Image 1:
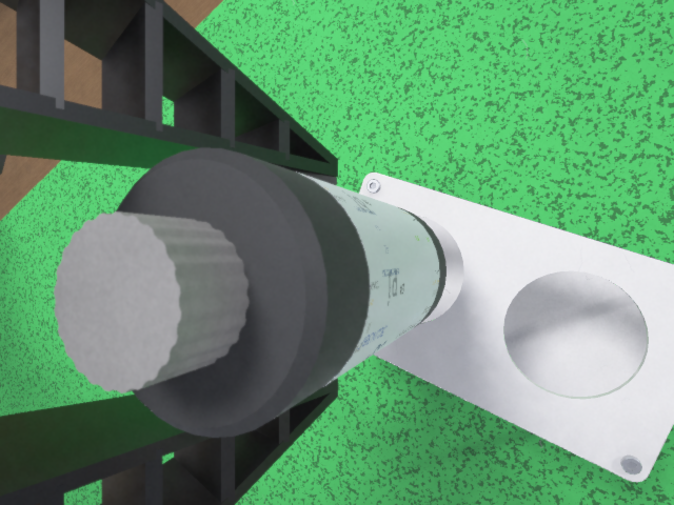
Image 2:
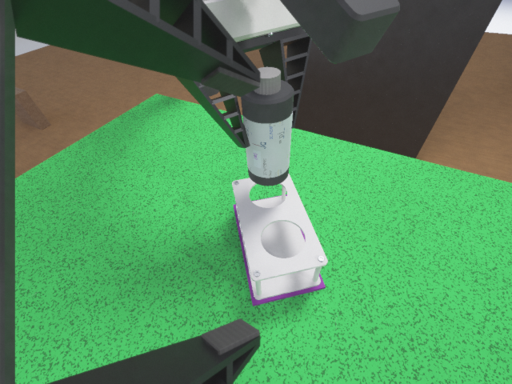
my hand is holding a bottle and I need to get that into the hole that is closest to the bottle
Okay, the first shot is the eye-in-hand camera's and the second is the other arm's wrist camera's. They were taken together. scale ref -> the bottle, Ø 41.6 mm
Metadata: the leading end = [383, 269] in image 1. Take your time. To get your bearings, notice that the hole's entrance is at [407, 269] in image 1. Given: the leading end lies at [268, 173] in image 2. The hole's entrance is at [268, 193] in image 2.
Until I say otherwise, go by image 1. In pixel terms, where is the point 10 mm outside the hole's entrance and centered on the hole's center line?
[400, 270]
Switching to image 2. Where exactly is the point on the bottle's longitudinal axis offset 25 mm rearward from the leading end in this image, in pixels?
[268, 153]
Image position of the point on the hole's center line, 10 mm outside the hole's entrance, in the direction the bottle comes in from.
[267, 186]
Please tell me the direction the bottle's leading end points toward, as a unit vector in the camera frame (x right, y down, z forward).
[0.04, 0.67, 0.74]
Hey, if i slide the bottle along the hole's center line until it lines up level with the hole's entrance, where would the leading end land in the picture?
[268, 192]
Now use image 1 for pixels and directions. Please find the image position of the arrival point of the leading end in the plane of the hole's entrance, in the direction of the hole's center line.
[406, 267]
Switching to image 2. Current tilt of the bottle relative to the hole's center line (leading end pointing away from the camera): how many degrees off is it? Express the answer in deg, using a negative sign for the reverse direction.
0
